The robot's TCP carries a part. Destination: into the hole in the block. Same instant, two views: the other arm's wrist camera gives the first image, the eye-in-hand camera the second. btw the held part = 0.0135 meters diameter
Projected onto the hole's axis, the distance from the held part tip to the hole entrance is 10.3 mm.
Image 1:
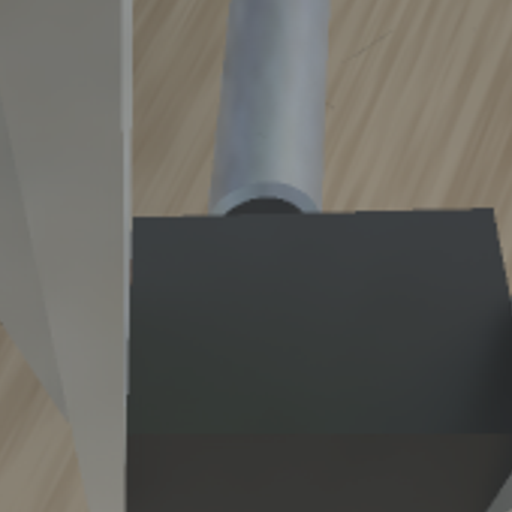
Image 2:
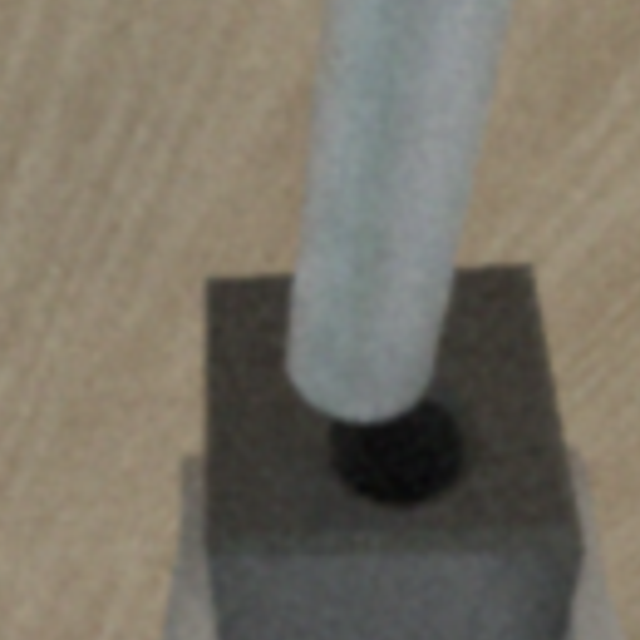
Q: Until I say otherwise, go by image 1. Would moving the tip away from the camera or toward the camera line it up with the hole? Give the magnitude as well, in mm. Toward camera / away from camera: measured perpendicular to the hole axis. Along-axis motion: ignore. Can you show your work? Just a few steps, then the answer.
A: Image 1: tip at (261, 237), hole at (300, 292)
Image 2: tip at (357, 367), hole at (395, 437)
Let g be the gap along the axis, d the offset away from image 1's camera, and s the offset to the right in image 1
s ≈ -3.9 mm
In image 1 it looks 6.9 mm out along the axis: 0.71 g - 0.71 d - 0.02 s = 6.9
In image 2 it looks 6.3 mm out along the axis: 0.54 g + 0.84 d - 0.07 s = 6.3
Solving: g = 10.2 mm, d = 0.6 mm
Answer: toward, 0.6 mm
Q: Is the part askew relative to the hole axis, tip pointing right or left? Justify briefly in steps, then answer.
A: Tip at (261, 237)
30 mm back along its center line: (273, 73)
If it were straight, that would be at (253, 74)
The difference has a component of 20.6 px right
At about 7.96 px/mm, that's 20.6 / 7.96 = 2.6 mm
Its back end leans asin(2.6 / 30) = 5° that way, so its tip points left
Answer: left
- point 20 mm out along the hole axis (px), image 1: (291, 170)
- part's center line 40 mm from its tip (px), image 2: (406, 62)
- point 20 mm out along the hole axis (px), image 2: (400, 316)
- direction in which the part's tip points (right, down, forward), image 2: [0.07, 0.65, 0.76]
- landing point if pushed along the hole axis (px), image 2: (356, 426)
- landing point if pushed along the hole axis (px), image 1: (265, 302)
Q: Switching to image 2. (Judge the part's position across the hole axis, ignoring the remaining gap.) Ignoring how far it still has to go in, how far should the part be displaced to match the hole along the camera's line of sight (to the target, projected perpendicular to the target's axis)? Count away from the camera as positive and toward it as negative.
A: -1.0 mm
